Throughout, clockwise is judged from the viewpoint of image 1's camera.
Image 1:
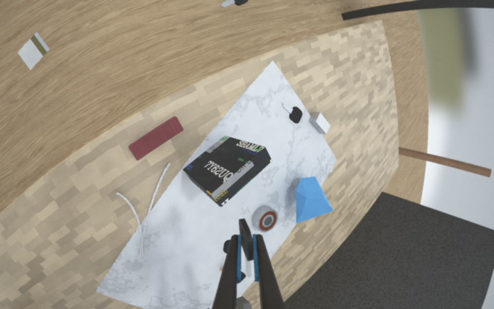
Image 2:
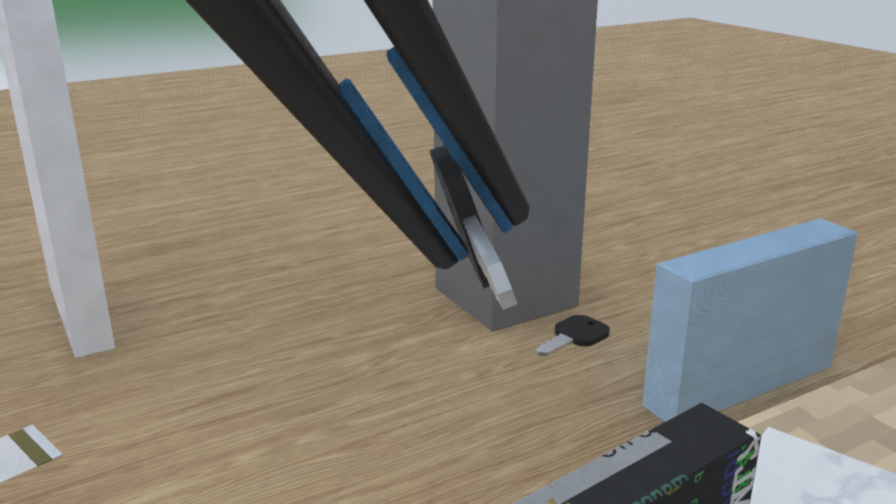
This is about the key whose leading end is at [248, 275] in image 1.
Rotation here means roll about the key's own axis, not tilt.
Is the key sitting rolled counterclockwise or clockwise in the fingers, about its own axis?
counterclockwise

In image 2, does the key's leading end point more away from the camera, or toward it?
toward

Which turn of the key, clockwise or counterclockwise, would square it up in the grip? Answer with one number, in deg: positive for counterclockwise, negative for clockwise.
-13
